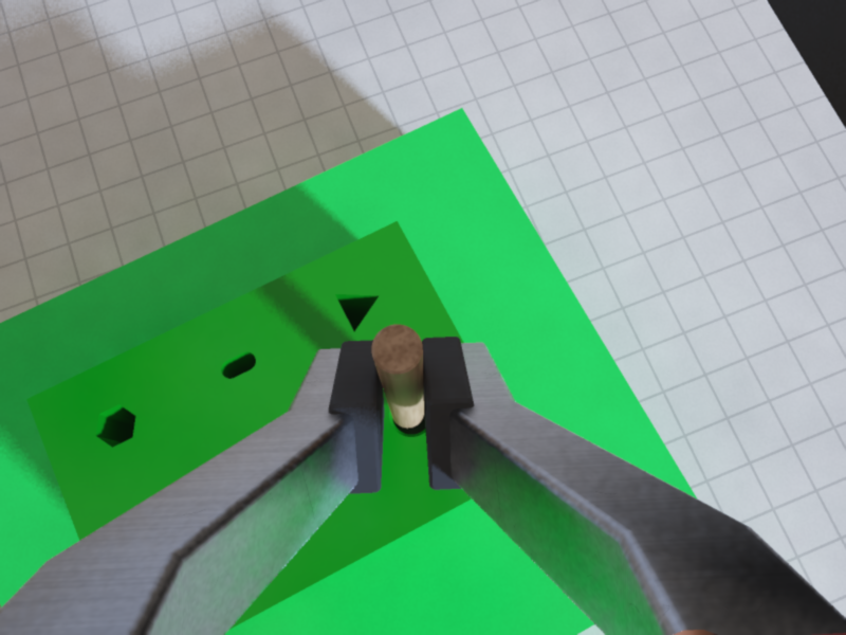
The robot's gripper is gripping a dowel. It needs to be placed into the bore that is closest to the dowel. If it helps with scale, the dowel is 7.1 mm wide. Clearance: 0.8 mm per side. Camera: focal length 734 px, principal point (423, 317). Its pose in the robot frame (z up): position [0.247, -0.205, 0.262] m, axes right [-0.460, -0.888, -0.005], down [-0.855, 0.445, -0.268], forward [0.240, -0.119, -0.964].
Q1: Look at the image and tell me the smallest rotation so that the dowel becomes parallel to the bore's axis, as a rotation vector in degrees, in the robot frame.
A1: [0, 0, 0]
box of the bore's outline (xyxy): [392, 395, 430, 434]
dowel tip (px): (407, 411)
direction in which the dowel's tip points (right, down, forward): [0.00, 0.27, 0.96]

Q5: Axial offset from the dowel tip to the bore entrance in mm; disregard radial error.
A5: Unclear when looking along the axis: about 0 to 7 mm. A look from the side would help.
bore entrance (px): (411, 414)

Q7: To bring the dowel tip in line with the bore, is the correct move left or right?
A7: right

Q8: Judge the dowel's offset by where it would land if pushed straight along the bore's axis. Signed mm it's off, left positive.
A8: 0.7 mm
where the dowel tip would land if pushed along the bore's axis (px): (408, 414)

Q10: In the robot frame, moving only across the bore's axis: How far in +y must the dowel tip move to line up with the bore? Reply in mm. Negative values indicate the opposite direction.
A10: -0.6
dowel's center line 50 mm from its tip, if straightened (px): (399, 364)
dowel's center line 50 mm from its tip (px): (399, 364)
